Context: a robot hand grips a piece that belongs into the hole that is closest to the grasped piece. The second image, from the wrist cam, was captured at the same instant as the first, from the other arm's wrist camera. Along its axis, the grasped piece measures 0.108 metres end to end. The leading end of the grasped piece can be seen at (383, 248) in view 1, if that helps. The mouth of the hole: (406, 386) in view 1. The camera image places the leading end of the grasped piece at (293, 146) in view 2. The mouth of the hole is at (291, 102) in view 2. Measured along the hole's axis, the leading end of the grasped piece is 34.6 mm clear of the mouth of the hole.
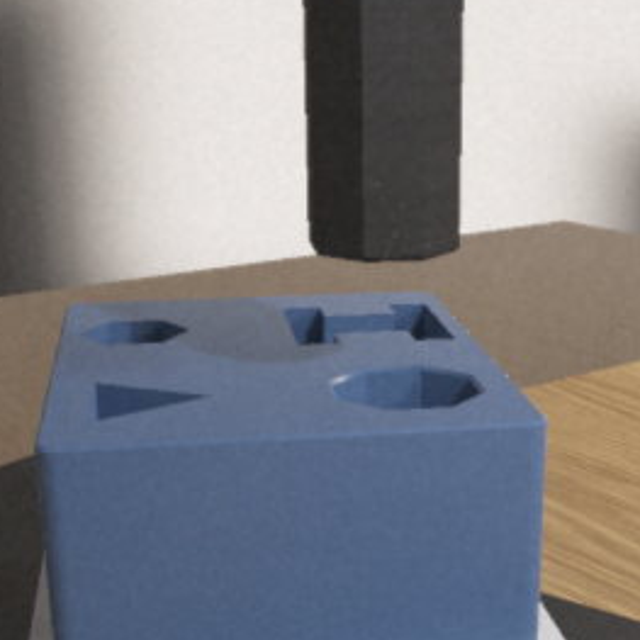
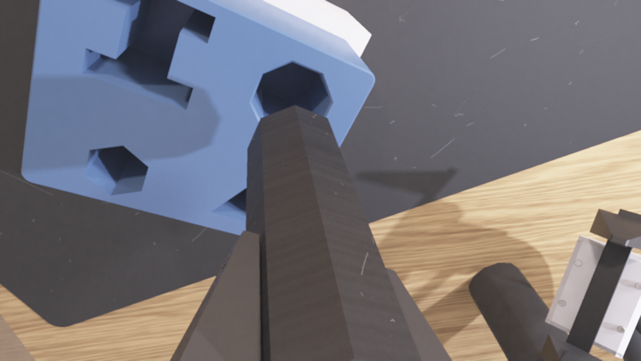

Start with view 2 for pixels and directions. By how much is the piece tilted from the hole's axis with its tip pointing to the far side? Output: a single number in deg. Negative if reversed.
0.0
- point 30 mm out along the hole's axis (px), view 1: (406, 266)
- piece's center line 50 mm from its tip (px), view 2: (307, 223)
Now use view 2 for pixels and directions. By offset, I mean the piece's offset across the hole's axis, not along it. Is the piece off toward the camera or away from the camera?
away from the camera
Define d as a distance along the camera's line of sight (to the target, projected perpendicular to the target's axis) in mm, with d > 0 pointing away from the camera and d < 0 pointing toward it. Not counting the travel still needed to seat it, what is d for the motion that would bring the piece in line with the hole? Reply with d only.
-4.7
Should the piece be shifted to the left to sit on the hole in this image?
No
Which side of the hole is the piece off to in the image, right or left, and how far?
Left, 3.2 mm
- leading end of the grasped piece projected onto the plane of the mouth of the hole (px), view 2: (287, 112)
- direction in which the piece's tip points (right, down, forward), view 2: [-0.14, -0.55, 0.83]
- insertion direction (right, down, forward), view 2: [-0.14, -0.55, 0.83]
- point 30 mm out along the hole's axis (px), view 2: (298, 130)
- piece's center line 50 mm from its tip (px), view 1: (382, 28)
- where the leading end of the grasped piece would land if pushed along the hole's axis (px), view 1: (383, 387)
